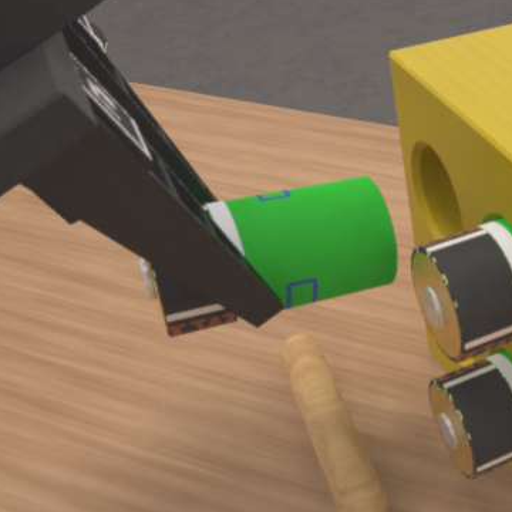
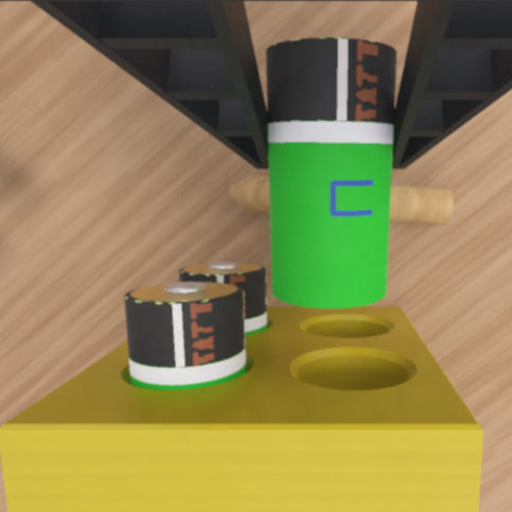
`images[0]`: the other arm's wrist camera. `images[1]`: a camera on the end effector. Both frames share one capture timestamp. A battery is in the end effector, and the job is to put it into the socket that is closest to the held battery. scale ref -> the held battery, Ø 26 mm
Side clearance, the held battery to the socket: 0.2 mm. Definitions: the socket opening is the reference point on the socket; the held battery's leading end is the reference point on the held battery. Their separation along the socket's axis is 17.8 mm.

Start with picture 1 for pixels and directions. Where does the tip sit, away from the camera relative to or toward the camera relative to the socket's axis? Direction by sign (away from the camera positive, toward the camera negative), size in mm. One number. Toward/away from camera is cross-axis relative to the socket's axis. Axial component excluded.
-5
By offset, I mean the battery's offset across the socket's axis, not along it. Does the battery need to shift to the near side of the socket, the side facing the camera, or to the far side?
far
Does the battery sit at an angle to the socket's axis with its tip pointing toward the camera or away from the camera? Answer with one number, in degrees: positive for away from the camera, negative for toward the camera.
3
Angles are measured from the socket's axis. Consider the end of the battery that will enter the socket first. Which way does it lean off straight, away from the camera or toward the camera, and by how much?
Away from the camera, 3°
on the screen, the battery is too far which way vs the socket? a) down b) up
a
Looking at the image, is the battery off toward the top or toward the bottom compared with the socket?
It's off toward the bottom of the image.
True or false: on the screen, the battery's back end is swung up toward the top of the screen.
True
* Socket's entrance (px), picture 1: (436, 199)
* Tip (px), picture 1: (377, 230)
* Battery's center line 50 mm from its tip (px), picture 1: (150, 278)
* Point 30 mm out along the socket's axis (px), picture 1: (320, 235)
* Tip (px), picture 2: (329, 291)
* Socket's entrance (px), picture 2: (352, 366)
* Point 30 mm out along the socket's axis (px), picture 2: (353, 238)
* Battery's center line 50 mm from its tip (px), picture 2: (331, 51)
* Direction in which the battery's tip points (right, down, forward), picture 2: [-0.01, 0.96, 0.28]
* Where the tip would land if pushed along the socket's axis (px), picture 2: (329, 366)
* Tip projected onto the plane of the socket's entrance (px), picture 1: (445, 209)
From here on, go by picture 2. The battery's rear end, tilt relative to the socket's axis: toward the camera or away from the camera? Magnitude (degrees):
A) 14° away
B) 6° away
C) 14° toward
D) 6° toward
D
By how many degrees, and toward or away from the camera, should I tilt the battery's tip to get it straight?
6 degrees, toward the camera.
